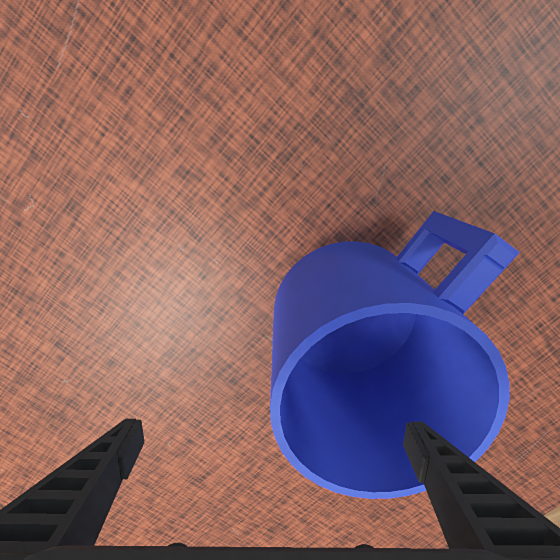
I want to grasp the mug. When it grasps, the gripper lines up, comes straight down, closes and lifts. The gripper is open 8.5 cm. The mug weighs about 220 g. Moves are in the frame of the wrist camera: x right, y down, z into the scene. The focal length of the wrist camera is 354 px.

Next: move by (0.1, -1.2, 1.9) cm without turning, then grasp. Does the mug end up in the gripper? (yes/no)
yes
